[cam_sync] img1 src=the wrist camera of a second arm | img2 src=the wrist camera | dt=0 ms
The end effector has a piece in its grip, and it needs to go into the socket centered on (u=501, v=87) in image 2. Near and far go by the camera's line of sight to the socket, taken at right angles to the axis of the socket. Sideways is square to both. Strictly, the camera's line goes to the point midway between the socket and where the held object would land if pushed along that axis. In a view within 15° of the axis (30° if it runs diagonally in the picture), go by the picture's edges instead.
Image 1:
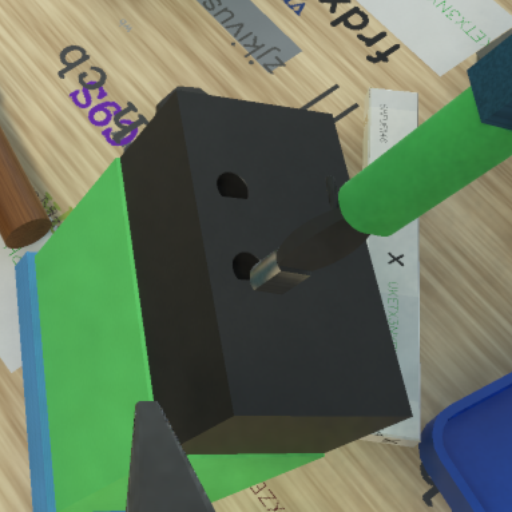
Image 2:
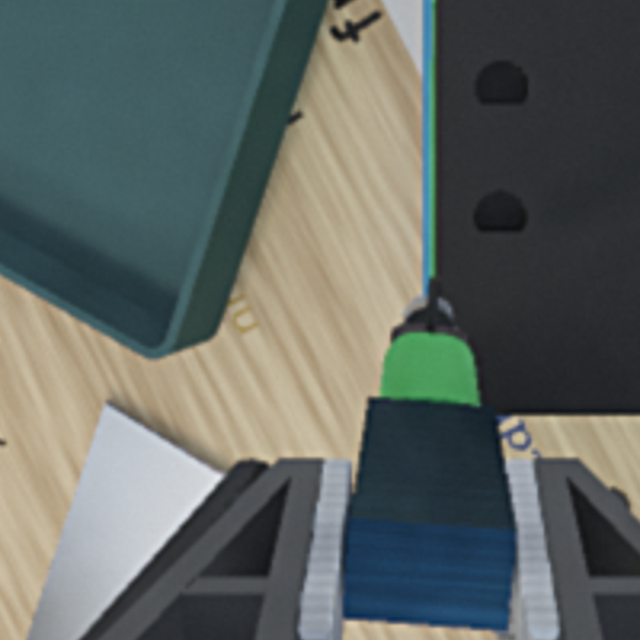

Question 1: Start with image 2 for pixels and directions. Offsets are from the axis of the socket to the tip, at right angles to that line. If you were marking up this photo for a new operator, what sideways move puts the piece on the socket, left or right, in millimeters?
Right, 10.2 mm

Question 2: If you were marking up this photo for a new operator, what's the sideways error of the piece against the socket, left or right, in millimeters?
Left, 10.2 mm

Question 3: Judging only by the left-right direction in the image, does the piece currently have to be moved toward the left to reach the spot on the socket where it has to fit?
No

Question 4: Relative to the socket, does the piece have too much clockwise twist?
Yes.

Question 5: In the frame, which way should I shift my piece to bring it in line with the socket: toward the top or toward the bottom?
top

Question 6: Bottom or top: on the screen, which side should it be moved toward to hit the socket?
top

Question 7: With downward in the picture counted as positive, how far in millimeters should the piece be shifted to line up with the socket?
-29.2 mm
